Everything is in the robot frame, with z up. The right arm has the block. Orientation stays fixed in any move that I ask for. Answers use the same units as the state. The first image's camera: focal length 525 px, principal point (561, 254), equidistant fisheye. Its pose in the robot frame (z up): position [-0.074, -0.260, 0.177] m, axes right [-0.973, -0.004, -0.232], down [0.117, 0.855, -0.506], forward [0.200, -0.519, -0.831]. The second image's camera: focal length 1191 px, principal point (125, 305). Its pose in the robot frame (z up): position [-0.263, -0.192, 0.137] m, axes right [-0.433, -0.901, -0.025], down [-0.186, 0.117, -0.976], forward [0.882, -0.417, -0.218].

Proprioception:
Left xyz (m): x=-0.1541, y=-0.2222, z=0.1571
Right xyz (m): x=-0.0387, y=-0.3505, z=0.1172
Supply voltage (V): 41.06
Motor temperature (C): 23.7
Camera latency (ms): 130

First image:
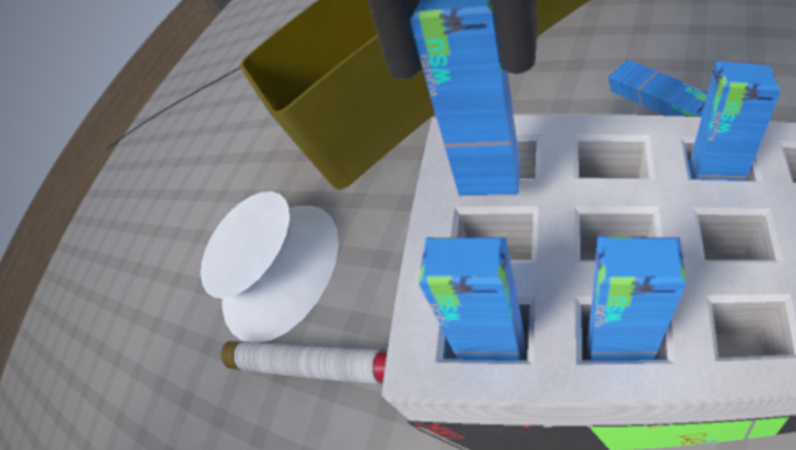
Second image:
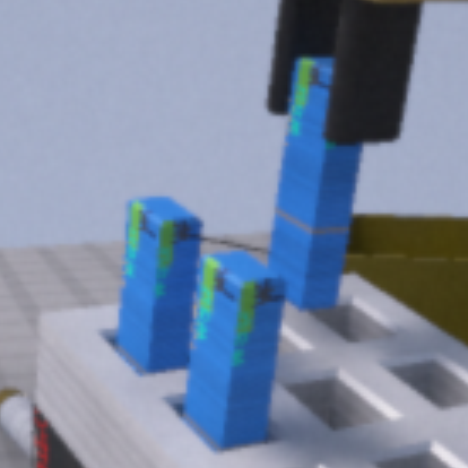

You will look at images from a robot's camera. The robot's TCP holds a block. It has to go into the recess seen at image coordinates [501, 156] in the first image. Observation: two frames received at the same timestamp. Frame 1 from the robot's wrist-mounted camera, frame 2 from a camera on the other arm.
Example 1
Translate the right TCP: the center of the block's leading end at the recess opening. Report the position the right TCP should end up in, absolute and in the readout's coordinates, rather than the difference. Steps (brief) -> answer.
Now at x=-0.0387, y=-0.3505, z=0.1172
Move by x=0.0005, y=-0.0157, z=-0.0069
x: -0.0387 + 0.0005 = -0.0382
y: -0.3505 - 0.0157 = -0.3662
z: 0.1172 - 0.0069 = 0.1103
Answer: x=-0.0382, y=-0.3662, z=0.1103
